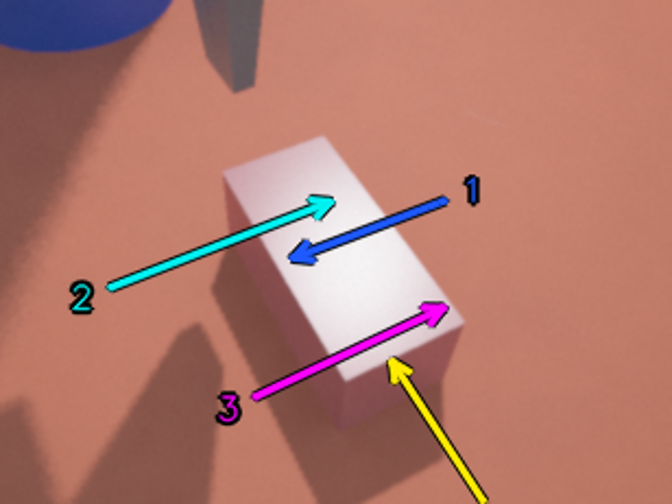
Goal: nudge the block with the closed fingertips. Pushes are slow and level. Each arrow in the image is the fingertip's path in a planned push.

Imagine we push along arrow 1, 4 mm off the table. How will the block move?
It slides, and turns counterclockwise by about 25° (seen from above).

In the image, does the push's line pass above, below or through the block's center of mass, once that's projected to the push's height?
Above it

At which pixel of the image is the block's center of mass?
(330, 273)

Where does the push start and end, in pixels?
From (444, 200) to (293, 258)
